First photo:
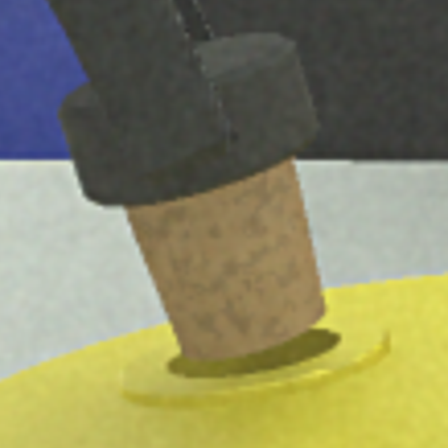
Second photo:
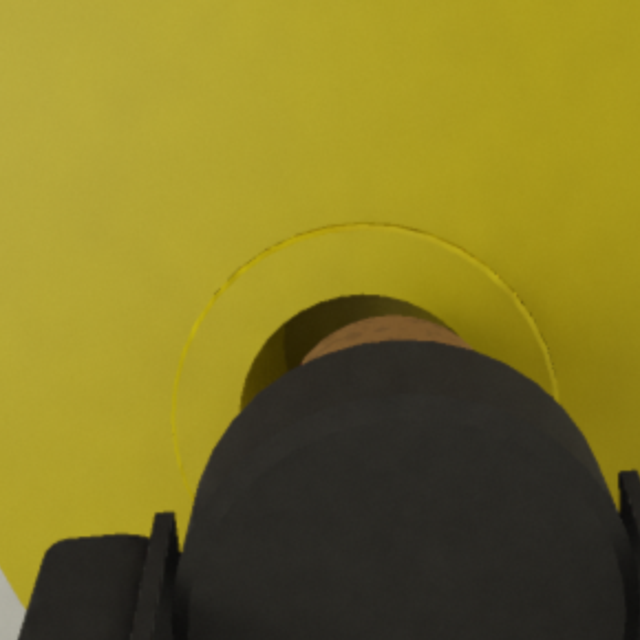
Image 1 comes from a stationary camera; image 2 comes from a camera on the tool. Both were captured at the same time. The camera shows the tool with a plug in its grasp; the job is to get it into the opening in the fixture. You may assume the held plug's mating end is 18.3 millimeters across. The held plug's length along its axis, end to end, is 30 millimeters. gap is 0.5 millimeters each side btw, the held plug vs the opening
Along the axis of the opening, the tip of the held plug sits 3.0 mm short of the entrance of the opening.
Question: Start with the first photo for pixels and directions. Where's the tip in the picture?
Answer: [254, 329]

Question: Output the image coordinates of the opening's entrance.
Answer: [253, 352]

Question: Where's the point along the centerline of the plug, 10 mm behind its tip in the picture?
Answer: [227, 243]

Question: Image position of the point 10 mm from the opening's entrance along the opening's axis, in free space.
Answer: [239, 263]

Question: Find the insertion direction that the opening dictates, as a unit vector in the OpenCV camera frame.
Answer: [0.13, 0.98, 0.18]

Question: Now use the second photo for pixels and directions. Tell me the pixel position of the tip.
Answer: [392, 419]

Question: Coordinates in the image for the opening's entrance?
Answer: [364, 418]

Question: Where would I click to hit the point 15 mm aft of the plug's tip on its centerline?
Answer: [399, 507]

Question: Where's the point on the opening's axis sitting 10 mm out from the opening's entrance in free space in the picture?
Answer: [355, 455]

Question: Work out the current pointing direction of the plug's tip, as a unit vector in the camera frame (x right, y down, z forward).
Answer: [-0.06, -0.18, 0.98]

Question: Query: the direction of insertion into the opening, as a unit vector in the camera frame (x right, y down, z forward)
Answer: [0.02, -0.06, 1.00]

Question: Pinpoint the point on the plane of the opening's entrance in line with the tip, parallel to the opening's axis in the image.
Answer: [393, 409]

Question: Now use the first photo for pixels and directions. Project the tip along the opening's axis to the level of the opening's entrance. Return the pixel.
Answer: [258, 356]

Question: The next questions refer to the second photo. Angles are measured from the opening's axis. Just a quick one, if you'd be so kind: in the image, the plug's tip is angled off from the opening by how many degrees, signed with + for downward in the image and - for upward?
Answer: -7°

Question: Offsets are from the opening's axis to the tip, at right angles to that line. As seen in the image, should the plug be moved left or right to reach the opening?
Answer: Left

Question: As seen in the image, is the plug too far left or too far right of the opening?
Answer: Too far right

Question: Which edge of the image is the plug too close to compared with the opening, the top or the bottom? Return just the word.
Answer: top

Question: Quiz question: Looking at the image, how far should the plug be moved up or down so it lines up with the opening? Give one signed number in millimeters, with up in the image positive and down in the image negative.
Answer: -1 mm

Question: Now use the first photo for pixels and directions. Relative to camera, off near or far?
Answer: Near

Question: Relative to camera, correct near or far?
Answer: Far
